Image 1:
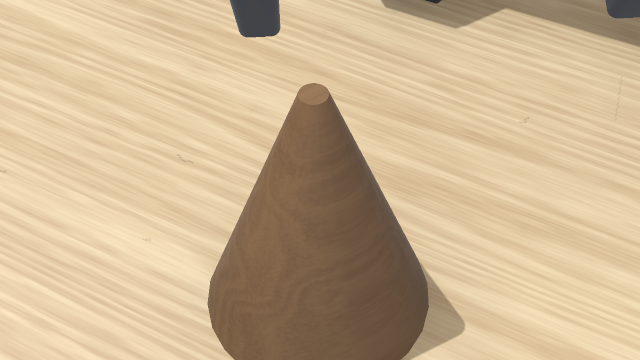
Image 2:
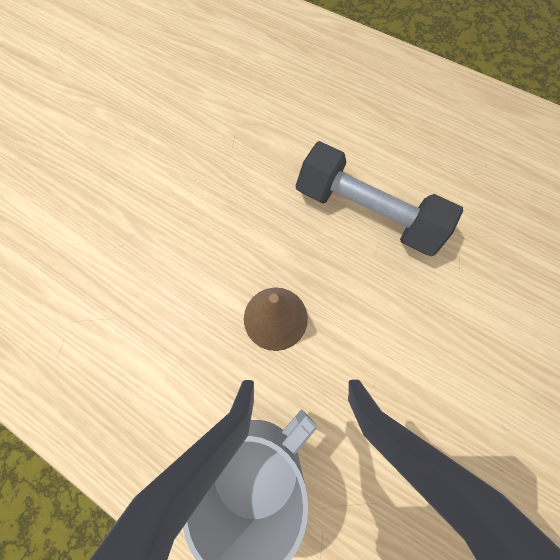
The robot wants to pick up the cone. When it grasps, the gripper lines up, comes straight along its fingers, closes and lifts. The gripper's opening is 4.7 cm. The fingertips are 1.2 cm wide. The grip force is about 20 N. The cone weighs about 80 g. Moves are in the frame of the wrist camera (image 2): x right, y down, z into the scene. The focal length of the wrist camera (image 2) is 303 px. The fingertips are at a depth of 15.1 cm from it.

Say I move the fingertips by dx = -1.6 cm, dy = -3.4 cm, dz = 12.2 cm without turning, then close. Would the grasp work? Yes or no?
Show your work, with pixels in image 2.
Open fingertips: [248, 304] and [300, 304]
Their height above the table: 6.9 cm
Way in: clear.
The fingers overlap it by 1.9 cm from their tips.
Width at the pads: 2.2 cm
Once gripped, the pads press on it about 20° from head-on.
Weight: about 80 g
Center of mass: [275, 313]
The pads can hold that.
Answer: Yes

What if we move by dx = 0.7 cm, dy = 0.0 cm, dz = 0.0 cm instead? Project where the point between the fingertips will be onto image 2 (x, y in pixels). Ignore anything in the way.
[315, 391]

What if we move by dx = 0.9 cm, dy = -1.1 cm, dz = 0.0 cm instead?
[319, 369]

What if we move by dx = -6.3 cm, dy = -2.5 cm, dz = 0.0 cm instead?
[175, 341]

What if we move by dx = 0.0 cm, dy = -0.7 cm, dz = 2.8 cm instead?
[297, 363]

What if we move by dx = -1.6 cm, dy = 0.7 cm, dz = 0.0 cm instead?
[268, 405]

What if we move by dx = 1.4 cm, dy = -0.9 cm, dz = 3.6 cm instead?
[319, 354]

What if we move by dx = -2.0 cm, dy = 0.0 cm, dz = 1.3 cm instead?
[261, 382]

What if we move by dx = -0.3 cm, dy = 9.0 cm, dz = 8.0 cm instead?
[290, 470]
